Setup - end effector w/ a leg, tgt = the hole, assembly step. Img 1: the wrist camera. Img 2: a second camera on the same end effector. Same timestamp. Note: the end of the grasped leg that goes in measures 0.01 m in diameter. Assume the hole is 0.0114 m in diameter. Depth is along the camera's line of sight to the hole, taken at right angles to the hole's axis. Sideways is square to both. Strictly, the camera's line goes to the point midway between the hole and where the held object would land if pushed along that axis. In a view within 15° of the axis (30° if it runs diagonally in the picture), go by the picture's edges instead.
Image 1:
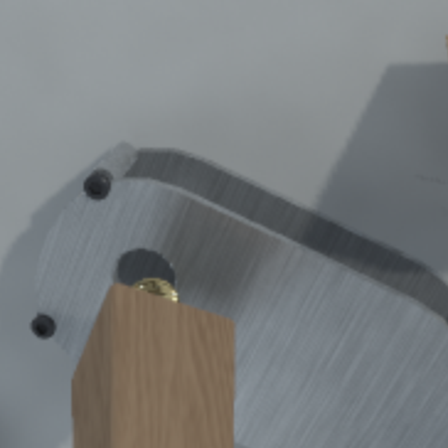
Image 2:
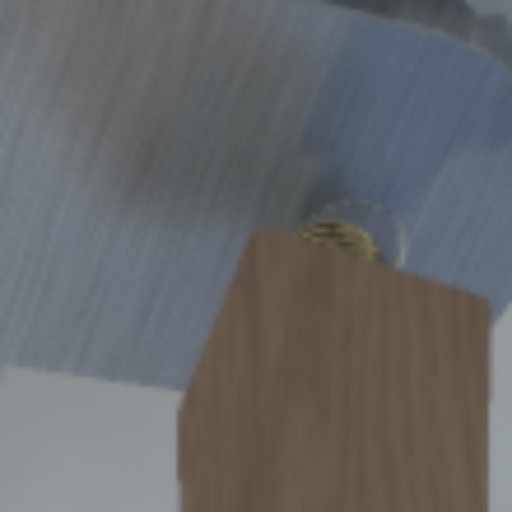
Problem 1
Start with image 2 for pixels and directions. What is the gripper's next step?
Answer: Tilt the leg's tail end 12 degrees right and 9 degrees away from the camera, pivoting on its tip. Shift the leg 2 mm right and 3 mm away from the camera. Then guide it straight in.
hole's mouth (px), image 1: (144, 278)
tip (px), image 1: (152, 300)
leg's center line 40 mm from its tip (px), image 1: (151, 440)
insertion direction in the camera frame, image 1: [0.25, -0.44, 0.86]
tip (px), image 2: (330, 263)
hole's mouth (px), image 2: (346, 255)
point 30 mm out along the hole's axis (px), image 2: (436, 448)
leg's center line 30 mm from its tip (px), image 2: (331, 449)
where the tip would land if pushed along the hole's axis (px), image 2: (320, 240)
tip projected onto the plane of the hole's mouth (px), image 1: (157, 290)
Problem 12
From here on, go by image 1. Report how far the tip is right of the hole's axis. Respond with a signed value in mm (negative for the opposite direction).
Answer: 3
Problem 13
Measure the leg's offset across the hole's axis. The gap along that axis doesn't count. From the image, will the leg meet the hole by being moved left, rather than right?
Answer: Yes
